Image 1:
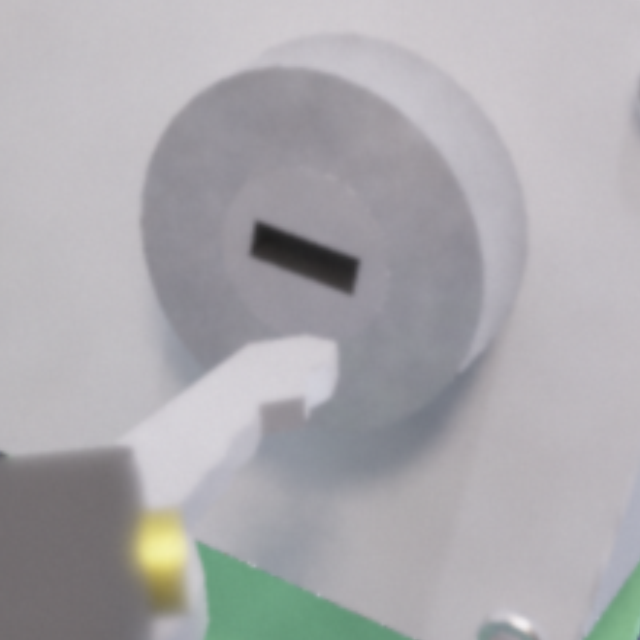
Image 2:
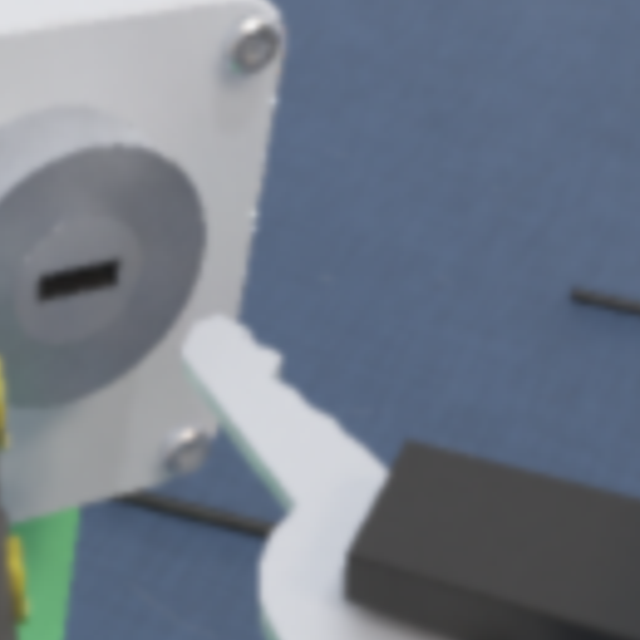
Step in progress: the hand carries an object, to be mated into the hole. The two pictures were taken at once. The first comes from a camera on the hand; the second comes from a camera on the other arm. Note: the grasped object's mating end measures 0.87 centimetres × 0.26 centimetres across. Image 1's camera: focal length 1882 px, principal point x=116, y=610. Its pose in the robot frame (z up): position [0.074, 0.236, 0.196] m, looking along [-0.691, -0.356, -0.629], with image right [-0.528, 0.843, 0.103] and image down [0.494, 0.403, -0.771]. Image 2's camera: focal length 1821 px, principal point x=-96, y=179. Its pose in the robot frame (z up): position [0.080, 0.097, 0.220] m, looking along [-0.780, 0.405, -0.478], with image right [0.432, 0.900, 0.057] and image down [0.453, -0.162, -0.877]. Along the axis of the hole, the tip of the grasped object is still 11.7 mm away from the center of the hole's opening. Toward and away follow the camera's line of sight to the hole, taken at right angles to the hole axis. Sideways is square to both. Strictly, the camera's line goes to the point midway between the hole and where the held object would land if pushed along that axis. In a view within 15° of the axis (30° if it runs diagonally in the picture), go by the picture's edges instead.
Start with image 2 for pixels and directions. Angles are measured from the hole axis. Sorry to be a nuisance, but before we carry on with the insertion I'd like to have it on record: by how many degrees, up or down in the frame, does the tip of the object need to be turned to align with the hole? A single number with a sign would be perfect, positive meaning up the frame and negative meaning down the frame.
-7°

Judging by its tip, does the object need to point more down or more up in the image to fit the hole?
down

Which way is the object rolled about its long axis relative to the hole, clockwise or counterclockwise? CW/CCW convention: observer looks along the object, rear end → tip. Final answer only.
Counterclockwise

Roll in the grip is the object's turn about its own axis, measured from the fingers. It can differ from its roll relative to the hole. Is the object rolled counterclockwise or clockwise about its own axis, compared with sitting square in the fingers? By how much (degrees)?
0°

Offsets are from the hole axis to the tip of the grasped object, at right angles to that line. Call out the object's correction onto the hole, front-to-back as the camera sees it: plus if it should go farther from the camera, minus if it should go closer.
-6 mm

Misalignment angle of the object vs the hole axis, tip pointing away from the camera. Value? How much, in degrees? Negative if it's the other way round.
1
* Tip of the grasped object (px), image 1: x=321, y=355
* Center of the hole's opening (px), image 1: x=304, y=257
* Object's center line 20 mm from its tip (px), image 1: x=159, y=482
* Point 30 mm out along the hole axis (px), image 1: x=101, y=418
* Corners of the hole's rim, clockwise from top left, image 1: x=255, y=218, x=361, y=258, x=353, y=296, x=248, y=256
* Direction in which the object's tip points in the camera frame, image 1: [0.61, -0.51, 0.61]
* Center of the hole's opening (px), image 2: x=78, y=280
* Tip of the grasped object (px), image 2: x=207, y=329
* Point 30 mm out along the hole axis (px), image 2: x=253, y=451
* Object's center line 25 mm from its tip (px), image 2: x=344, y=501
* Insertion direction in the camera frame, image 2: [-0.43, -0.45, 0.78]
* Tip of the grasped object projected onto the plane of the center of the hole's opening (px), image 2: x=142, y=269
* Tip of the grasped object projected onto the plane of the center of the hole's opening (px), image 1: x=390, y=295
